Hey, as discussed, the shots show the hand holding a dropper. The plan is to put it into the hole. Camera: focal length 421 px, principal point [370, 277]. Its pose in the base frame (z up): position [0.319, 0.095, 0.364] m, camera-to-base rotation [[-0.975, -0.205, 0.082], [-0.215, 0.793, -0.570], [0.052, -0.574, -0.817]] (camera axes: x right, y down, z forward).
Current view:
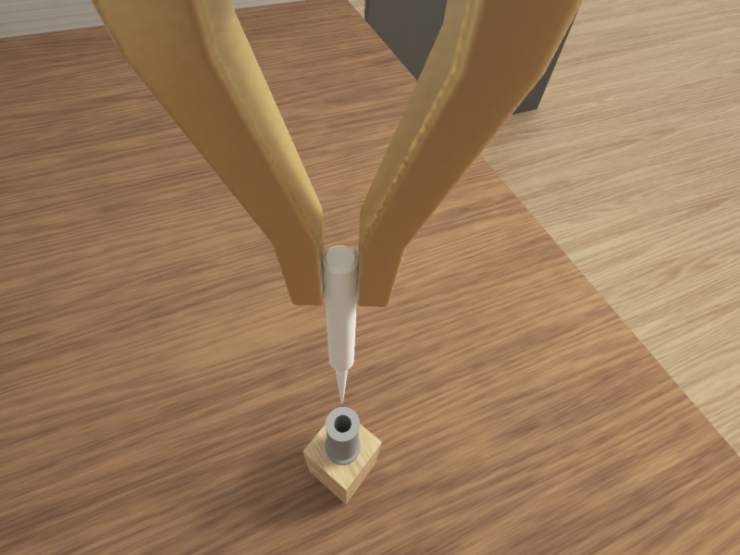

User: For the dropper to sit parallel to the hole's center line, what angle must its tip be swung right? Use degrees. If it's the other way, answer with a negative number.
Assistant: 0
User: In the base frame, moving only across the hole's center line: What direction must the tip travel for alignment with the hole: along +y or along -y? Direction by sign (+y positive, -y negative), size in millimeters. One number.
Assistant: -4.2
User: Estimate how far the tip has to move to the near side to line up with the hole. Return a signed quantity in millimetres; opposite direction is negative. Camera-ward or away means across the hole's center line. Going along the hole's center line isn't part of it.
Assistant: -4.2
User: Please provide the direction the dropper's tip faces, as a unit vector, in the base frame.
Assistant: [0.00, 0.00, -1.00]
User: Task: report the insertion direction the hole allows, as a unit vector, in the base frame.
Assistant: [0.00, 0.00, -1.00]
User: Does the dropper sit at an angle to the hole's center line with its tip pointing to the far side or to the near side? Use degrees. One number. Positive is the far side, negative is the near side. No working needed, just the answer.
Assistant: 0
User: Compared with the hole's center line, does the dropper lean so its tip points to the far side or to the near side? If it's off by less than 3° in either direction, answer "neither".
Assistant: neither
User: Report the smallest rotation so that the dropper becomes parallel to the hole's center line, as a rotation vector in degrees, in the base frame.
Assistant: [0, 0, 0]
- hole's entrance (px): [342, 423]
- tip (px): [341, 402]
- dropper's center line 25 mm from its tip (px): [341, 382]
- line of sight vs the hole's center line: 16°
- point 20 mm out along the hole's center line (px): [342, 412]
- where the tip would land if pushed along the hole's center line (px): [342, 431]
